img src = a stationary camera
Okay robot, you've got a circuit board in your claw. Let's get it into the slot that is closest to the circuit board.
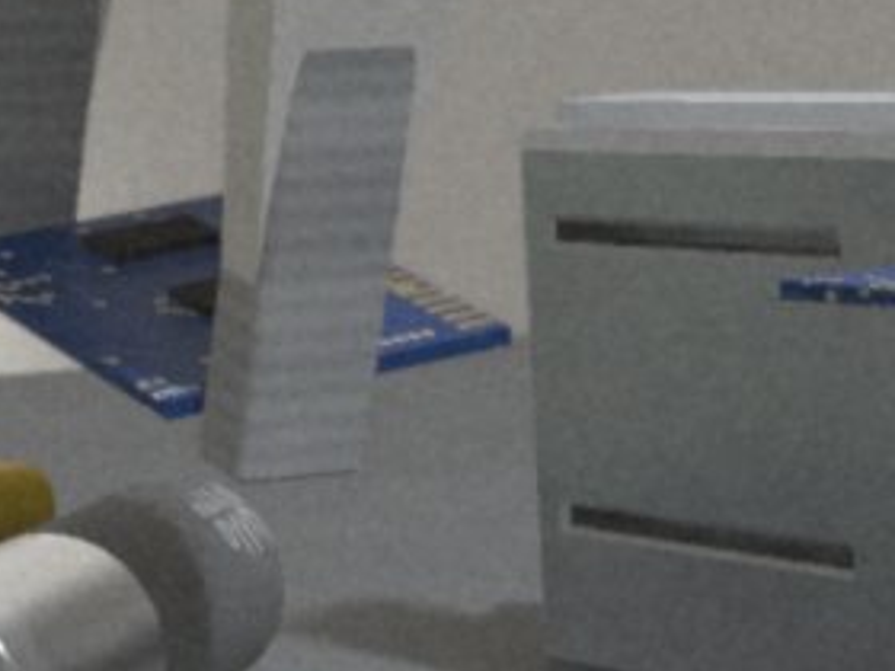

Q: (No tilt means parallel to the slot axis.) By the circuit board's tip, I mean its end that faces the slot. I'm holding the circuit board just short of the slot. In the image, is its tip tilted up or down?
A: Up
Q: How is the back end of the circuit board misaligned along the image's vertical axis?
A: Tilted down
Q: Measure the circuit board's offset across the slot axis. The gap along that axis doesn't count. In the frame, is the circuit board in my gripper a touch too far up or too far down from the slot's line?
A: up
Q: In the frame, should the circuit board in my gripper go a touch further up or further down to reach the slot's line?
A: down
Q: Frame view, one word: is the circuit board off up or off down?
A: up
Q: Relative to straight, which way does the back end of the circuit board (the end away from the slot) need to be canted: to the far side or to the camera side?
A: Camera side
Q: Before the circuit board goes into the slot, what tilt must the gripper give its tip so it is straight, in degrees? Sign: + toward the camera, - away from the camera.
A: -2°
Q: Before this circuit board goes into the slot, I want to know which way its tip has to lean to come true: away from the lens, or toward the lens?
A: Away from the lens
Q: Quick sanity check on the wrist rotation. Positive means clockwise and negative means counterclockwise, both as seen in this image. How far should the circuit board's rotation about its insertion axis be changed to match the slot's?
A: -16°
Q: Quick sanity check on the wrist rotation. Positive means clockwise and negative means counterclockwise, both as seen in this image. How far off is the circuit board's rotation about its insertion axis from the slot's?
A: 16°
